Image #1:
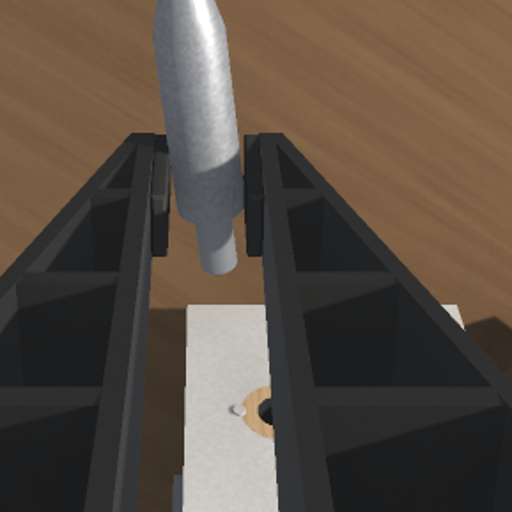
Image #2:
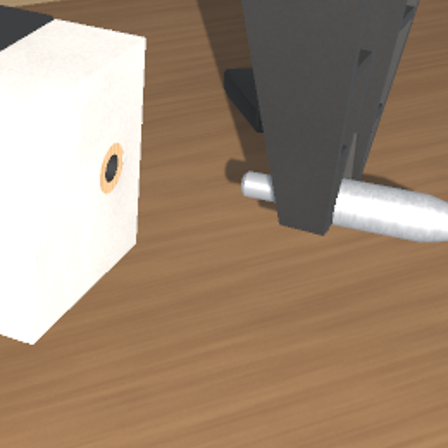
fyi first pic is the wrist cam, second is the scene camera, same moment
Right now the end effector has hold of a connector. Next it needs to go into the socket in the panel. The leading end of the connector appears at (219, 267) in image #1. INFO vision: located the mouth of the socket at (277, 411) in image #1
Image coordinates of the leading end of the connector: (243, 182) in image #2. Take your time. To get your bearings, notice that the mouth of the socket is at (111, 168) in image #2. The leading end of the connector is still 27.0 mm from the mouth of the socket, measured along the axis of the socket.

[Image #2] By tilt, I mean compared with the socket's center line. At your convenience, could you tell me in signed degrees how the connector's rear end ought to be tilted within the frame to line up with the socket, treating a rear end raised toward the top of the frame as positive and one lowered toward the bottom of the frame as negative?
-3°
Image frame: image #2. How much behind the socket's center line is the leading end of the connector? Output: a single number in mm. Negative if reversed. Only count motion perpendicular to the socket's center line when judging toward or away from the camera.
8.4
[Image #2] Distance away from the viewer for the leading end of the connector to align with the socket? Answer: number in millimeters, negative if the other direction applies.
-8.4
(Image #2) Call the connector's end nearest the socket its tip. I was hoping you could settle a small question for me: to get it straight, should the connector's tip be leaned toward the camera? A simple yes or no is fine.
No
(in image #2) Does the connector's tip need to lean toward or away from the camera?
It needs to lean away from the camera.
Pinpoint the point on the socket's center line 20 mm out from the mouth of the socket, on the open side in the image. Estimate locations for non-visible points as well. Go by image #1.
(280, 308)
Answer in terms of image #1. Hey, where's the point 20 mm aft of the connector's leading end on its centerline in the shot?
(204, 151)
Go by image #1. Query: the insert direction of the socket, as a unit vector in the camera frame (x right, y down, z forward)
[0.00, 0.93, 0.37]
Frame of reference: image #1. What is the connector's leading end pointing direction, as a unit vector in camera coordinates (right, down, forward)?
[0.11, 0.92, 0.37]
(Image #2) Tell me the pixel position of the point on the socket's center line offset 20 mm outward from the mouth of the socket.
(196, 189)
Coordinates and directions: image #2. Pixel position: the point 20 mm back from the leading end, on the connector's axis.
(335, 200)
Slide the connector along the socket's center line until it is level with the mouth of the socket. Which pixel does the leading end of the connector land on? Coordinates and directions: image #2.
(130, 155)
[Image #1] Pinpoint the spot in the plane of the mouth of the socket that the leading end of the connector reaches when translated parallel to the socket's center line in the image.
(218, 408)
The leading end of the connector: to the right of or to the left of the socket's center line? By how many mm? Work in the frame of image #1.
9.3 mm left
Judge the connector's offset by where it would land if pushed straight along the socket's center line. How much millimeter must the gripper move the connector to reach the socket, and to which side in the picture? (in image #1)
9.3 mm to the right
